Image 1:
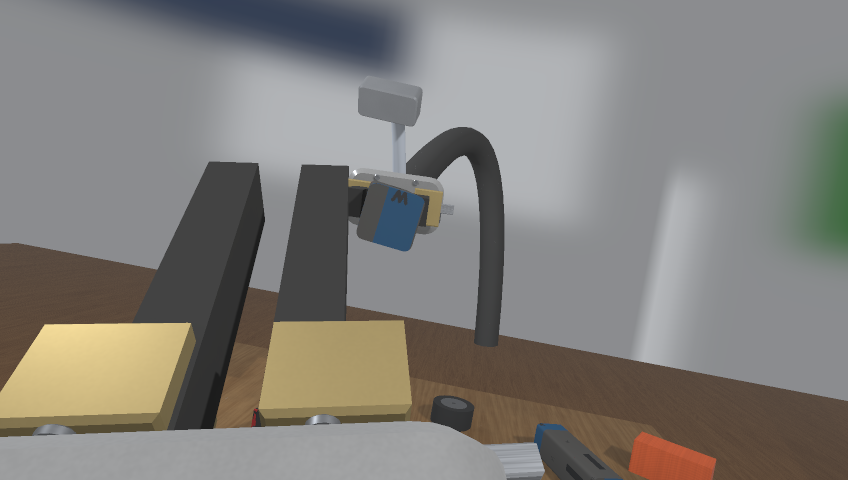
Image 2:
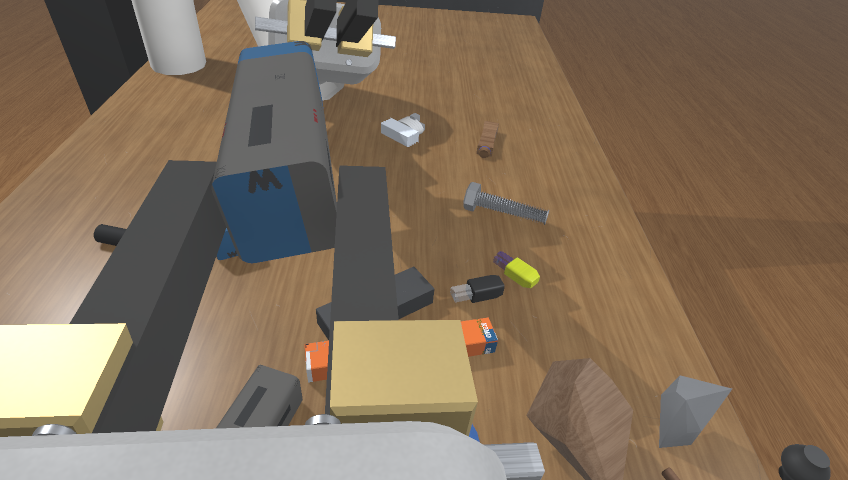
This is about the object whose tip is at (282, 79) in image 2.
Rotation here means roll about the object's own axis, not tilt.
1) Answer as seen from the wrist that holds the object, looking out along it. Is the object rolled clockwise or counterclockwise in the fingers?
counterclockwise

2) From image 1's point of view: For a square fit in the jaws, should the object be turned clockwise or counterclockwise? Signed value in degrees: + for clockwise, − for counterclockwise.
-10

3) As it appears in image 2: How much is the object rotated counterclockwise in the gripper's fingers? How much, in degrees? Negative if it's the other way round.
+10
